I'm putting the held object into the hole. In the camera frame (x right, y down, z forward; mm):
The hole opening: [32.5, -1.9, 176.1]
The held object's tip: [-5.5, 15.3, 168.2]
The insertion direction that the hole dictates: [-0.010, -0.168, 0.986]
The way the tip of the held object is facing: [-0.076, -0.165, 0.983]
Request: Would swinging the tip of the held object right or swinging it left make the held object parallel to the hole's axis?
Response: right
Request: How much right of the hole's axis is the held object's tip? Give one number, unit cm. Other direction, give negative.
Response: -3.81
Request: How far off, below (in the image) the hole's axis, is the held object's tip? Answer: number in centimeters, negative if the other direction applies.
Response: 1.56
